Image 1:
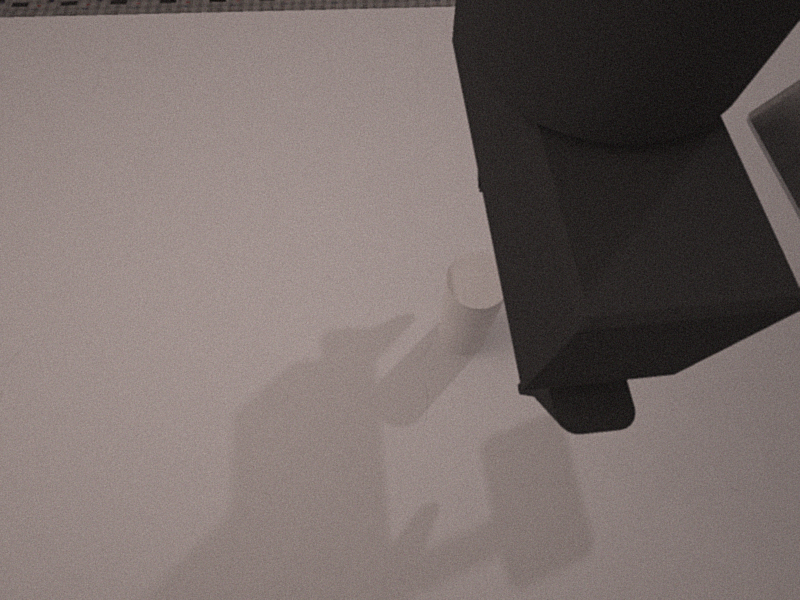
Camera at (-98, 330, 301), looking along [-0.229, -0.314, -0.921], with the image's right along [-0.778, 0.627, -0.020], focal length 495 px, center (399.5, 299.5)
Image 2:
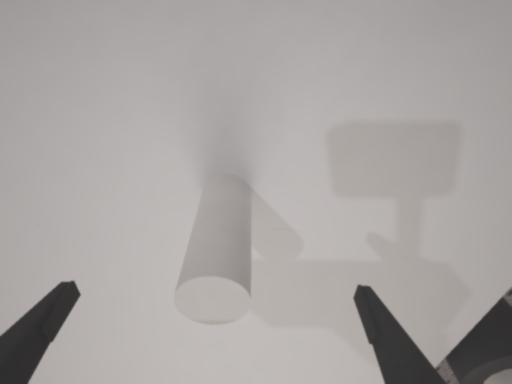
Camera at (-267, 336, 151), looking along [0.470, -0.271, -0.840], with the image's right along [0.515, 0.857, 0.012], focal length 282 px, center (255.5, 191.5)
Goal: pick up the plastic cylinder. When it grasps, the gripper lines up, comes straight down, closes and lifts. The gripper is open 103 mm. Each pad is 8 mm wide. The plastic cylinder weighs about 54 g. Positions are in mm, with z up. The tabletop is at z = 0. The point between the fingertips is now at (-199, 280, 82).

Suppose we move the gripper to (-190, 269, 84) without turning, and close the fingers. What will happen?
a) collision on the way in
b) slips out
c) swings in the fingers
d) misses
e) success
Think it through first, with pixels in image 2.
Open fingertips: (75, 312) and (338, 314)
Their height above the table: 84 mm
Way in: clear.
Between the pads: nothing. They close 5 mm short of it.
Answer: d

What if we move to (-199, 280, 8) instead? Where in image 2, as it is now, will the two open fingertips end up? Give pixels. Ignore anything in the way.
(143, 182) and (317, 187)

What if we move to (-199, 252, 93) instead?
(11, 338) and (293, 340)
